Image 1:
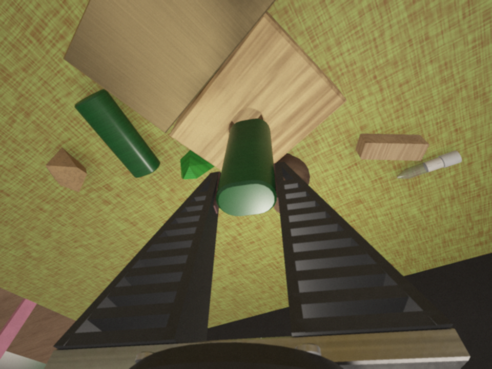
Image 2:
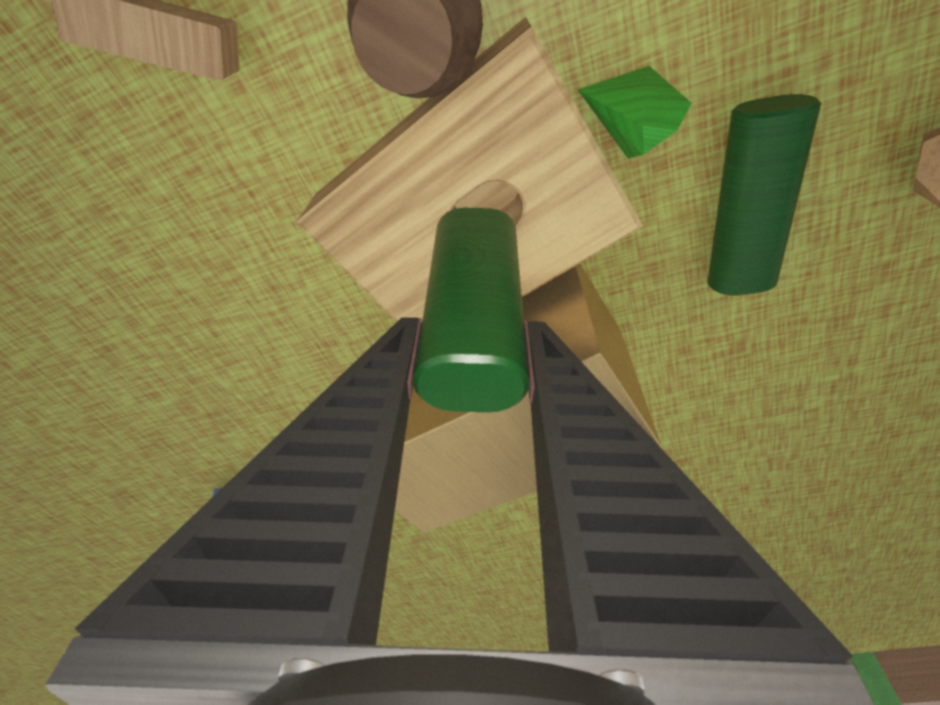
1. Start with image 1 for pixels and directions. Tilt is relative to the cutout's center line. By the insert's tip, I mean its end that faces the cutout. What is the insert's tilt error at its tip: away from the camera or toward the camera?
The tip is off by 4° away from the camera.
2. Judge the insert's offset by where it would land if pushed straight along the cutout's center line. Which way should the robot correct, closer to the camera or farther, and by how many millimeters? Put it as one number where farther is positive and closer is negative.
+1 mm
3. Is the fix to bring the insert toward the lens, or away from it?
Away from the lens, 1 mm.
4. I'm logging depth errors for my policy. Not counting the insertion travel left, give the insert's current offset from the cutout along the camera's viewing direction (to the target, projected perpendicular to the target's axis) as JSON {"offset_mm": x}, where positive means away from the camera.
{"offset_mm": -1}
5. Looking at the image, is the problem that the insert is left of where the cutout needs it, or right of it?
It's right of it.
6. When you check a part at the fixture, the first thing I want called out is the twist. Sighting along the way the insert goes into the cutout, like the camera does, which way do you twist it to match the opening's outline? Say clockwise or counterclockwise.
counterclockwise
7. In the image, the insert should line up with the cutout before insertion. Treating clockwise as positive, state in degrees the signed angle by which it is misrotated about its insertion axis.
+38°
